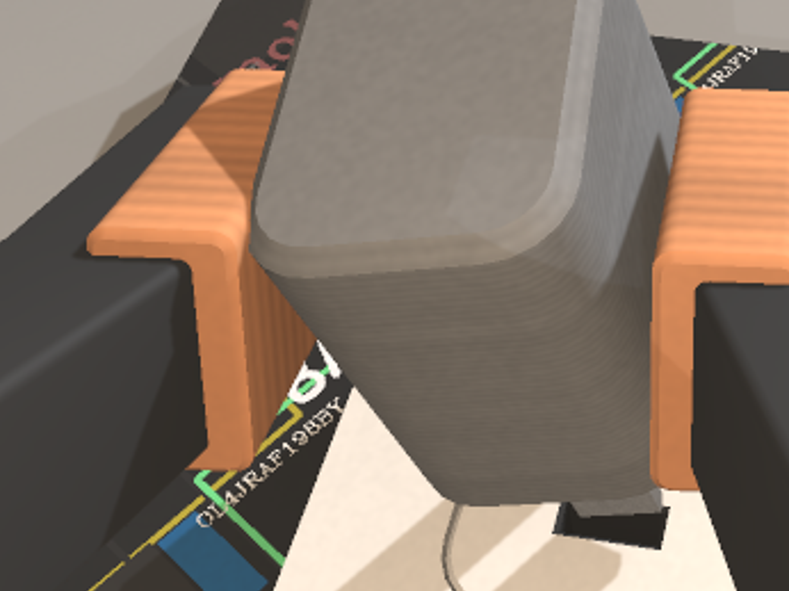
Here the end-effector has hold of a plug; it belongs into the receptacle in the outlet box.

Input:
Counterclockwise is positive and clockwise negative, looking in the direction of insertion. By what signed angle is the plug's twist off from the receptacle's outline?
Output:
+7°

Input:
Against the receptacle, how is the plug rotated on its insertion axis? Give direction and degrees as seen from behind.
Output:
Anticlockwise 7°

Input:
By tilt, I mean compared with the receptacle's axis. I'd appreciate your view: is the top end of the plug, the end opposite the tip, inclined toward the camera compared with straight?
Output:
Yes

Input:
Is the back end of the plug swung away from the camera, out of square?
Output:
No

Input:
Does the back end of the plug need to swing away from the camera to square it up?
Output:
Yes

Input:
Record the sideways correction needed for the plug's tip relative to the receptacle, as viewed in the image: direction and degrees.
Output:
Left, 11°
